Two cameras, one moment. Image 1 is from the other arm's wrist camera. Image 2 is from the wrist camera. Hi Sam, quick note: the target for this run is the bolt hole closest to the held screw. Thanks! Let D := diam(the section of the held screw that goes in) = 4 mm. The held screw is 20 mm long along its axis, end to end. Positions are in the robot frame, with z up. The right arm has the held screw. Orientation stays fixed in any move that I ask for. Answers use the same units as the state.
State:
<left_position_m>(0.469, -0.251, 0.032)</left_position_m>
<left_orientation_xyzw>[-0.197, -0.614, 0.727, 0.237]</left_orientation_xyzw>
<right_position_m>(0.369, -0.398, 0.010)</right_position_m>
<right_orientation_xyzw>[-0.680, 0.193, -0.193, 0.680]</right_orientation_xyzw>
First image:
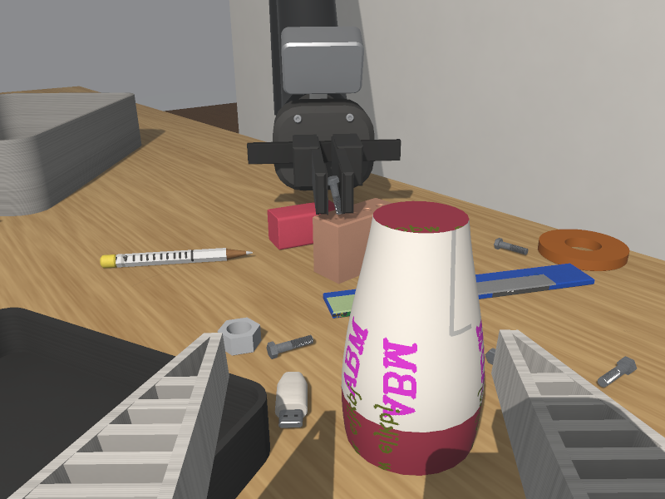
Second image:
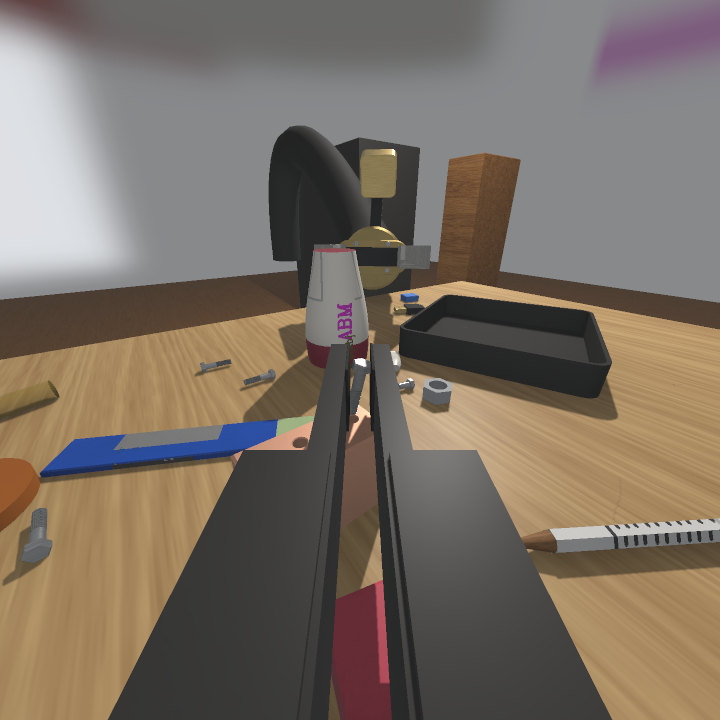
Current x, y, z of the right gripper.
(0.369, -0.398, 0.010)
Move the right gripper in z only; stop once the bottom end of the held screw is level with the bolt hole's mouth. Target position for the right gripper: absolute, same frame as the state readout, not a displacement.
(0.369, -0.398, 0.007)
